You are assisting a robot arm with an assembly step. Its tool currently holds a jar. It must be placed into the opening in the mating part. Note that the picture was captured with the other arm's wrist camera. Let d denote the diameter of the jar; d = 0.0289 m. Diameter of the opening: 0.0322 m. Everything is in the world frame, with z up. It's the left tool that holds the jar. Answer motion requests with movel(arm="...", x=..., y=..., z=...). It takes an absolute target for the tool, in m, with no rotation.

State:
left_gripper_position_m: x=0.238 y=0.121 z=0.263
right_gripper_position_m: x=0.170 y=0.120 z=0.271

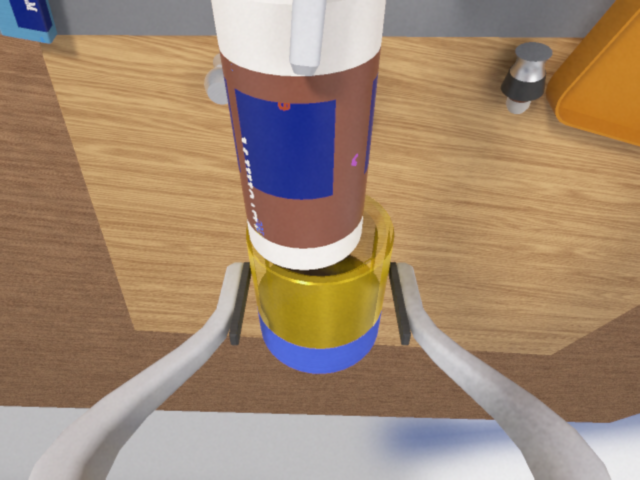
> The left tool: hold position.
movel(arm="left", x=0.238, y=0.121, z=0.263)
